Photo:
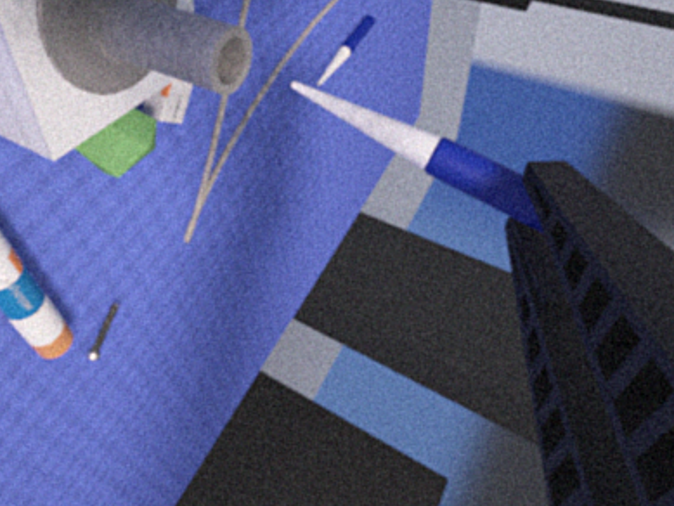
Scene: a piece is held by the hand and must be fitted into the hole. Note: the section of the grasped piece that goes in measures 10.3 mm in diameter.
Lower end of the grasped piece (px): (293, 84)
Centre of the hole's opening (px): (232, 61)
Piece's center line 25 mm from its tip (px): (367, 121)
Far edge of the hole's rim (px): (244, 65)
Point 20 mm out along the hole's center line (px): (284, 78)
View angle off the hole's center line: 56.5 degrees
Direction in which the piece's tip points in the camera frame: [-0.86, -0.46, 0.24]
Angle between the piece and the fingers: 59.2 degrees
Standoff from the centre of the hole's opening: 25.1 mm
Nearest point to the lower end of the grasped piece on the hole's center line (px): (299, 82)
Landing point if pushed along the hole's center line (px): (225, 62)
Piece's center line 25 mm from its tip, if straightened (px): (369, 108)
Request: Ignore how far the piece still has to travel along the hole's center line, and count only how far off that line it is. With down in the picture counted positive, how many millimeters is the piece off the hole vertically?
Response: 1.1 mm
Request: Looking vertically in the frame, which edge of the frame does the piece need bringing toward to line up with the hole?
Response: The top edge
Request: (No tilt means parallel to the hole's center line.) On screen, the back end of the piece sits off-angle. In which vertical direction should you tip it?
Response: Up
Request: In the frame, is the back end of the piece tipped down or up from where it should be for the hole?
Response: down
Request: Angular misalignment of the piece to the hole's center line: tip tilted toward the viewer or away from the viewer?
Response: Toward
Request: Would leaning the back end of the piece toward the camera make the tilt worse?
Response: No
